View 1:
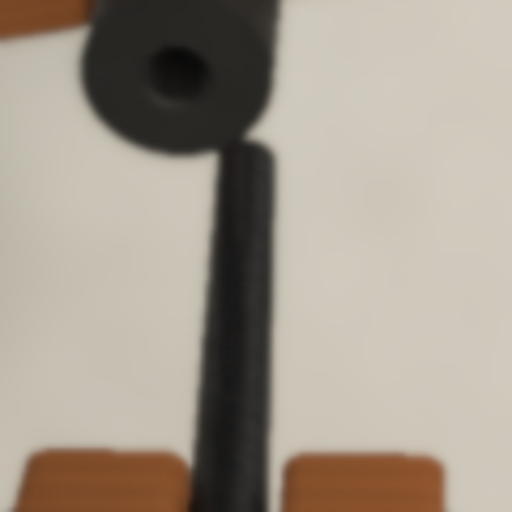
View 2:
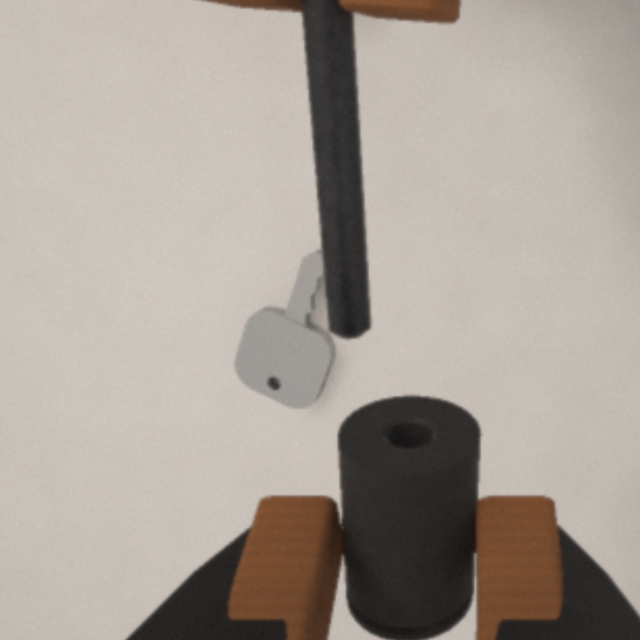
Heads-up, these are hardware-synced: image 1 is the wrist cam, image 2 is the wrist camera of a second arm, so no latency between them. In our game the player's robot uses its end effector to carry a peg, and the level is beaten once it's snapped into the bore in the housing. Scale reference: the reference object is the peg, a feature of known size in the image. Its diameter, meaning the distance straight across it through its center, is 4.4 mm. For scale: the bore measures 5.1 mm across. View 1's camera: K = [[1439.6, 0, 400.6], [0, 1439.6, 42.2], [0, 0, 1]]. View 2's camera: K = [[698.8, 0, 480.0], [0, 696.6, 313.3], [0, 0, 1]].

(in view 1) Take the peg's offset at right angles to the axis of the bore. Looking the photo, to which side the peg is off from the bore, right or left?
Right

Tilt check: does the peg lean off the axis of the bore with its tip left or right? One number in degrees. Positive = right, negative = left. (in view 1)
-2

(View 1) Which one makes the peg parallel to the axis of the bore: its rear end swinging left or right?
left
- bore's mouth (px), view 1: (177, 77)
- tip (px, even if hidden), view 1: (246, 157)
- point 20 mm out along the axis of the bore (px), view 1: (145, 232)
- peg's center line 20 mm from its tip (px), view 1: (237, 349)
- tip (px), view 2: (350, 333)
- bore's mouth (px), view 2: (410, 431)
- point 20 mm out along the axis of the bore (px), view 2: (409, 258)
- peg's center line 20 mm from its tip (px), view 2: (336, 137)
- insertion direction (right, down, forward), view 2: [-0.04, 0.91, 0.40]
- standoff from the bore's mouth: 11.2 mm
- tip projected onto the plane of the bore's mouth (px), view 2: (354, 425)
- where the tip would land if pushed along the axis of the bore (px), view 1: (256, 76)

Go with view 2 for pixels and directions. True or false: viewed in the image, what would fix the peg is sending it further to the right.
True

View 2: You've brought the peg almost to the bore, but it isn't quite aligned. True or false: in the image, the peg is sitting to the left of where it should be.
True

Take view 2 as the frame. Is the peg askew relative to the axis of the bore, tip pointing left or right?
right

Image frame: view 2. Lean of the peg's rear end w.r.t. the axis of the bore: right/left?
left
